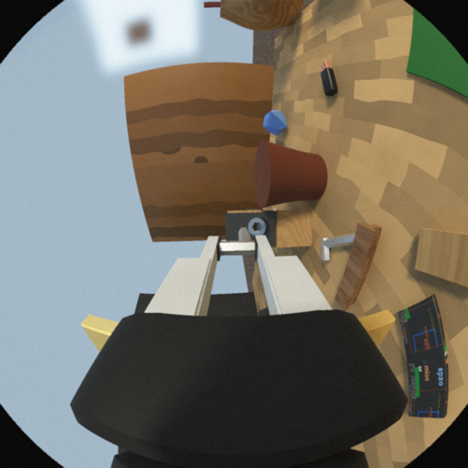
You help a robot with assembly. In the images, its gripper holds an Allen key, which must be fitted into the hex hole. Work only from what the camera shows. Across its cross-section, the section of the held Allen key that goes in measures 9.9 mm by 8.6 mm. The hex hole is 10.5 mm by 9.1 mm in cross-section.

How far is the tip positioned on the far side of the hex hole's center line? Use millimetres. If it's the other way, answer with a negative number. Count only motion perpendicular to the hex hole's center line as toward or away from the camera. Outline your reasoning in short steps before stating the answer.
Tip at (243, 231), hex hole at (256, 227)
Gap along the axis ≈ 28.9 mm
Pushed straight in, it lands at (254, 228)
Its miss has a component of 2.9 px farther from the camera
Scale that way ≈ 0.87 px/mm
Offset = 2.9 / 0.87 = 3.3 mm
So: +3.3
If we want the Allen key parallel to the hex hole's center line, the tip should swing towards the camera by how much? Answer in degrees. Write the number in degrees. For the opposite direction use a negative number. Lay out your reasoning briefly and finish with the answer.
Tip at (243, 231)
50 mm back along its center line: (246, 247)
If it were straight, that would be at (214, 240)
The difference has a component of 25.1 px closer to the camera
At about 1.3 px/mm, that's 25.1 / 1.3 = 19.3 mm
Its rear end leans asin(19.3 / 50) = 23° that way, so its tip points farther from the camera
So: +23
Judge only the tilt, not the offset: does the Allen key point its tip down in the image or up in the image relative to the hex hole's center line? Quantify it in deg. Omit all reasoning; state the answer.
12° up
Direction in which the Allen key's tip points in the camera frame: [0.01, -0.22, 0.98]
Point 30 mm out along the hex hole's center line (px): (246, 230)
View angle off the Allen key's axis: 12°
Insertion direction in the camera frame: [0.44, -0.12, 0.89]
